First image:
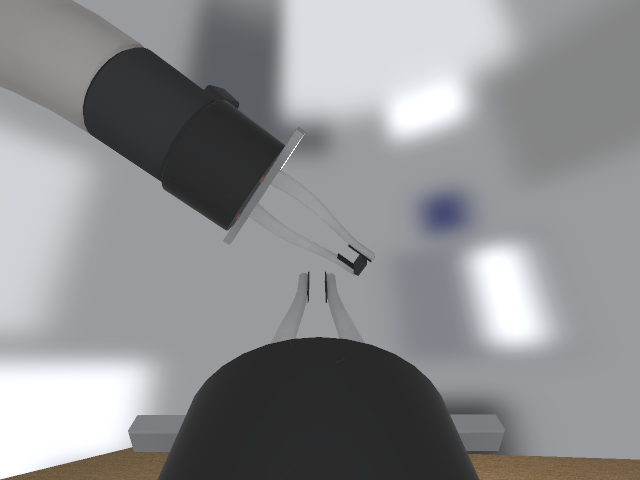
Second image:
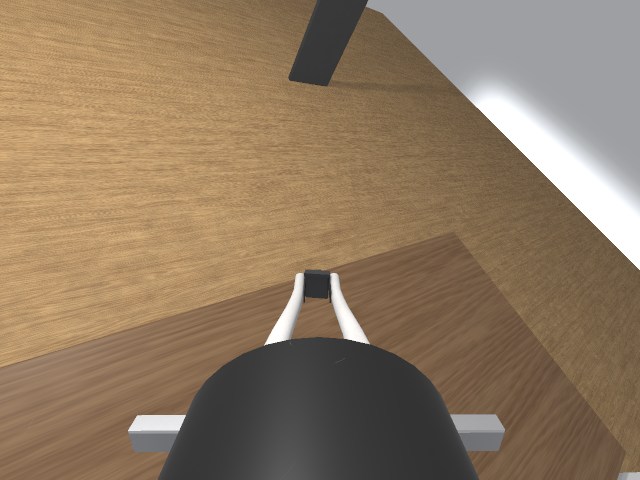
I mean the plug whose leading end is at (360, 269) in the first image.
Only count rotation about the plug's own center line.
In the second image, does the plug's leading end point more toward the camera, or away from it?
Away

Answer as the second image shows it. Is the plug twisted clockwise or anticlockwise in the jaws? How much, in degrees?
Clockwise, 8°
